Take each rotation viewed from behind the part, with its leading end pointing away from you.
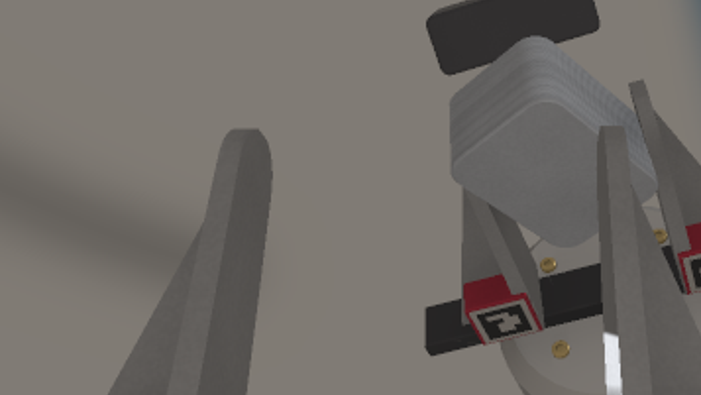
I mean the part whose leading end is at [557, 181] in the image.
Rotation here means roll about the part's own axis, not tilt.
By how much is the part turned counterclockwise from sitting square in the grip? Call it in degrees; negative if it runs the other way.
-27
